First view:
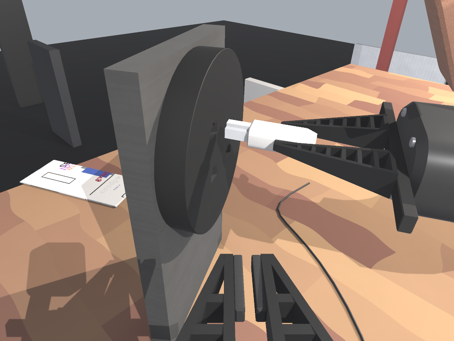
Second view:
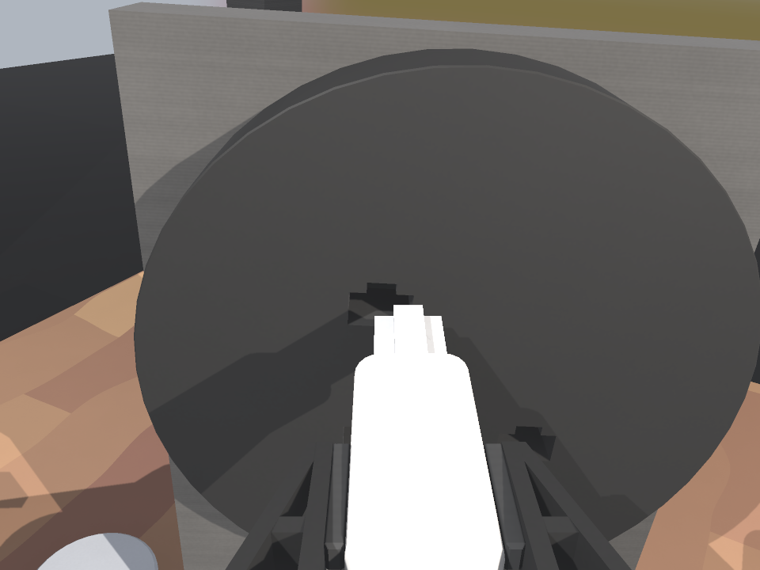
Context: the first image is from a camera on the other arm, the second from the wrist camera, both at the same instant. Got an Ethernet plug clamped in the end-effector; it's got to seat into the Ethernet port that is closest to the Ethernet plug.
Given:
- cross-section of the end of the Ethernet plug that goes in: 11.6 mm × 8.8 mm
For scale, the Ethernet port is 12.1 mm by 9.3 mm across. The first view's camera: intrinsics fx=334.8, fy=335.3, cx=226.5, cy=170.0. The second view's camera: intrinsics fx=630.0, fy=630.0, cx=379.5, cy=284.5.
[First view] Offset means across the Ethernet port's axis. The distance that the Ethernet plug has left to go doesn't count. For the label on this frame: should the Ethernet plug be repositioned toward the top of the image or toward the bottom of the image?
Bottom
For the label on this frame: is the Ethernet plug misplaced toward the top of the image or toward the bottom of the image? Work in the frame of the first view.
Top
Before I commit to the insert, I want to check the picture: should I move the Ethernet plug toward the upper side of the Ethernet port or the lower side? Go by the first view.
Move it toward the lower side in the picture.
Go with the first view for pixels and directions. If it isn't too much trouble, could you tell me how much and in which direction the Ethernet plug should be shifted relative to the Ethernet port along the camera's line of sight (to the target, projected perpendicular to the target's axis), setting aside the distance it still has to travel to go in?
4.2 mm toward the camera
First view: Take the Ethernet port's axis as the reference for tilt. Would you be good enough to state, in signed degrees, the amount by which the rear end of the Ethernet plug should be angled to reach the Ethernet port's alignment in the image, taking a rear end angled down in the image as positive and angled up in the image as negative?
-2°
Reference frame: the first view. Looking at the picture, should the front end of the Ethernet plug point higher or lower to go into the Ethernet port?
lower
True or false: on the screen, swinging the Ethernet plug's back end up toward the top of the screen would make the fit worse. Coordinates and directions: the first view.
False
